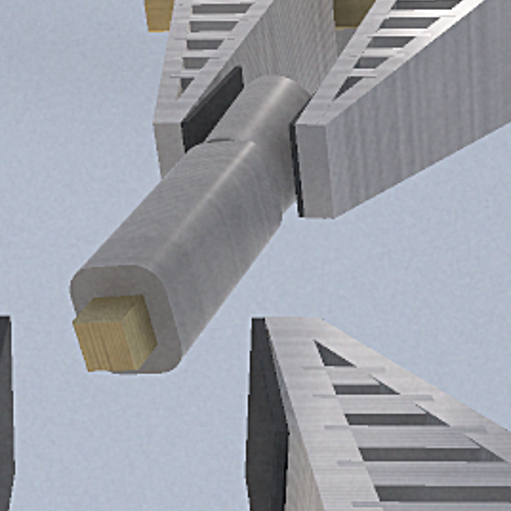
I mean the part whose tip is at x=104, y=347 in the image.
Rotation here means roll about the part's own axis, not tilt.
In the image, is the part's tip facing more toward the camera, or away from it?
Toward
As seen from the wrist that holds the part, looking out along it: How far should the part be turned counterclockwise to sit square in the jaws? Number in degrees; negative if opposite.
+7
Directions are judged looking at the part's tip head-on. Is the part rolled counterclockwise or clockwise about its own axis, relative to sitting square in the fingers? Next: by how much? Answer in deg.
Counterclockwise, 7 deg
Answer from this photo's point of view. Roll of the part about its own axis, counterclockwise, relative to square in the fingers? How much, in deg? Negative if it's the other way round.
+7
